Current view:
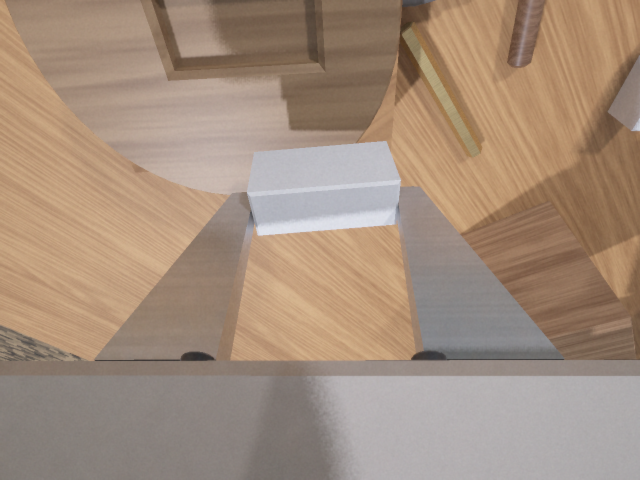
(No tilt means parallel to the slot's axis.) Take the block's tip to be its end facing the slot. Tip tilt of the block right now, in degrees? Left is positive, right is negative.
+4°
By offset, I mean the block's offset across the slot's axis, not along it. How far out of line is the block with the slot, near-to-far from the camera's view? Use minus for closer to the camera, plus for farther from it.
+22.5 mm
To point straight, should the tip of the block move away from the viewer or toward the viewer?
toward
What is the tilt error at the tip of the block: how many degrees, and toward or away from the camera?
2° away from the camera
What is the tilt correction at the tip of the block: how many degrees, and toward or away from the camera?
2° toward the camera
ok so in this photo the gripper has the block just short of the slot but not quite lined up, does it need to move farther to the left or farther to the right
farther to the left
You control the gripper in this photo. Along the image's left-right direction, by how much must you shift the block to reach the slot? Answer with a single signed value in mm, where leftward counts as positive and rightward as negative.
+33.2 mm
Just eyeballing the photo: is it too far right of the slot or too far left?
It's too far right.
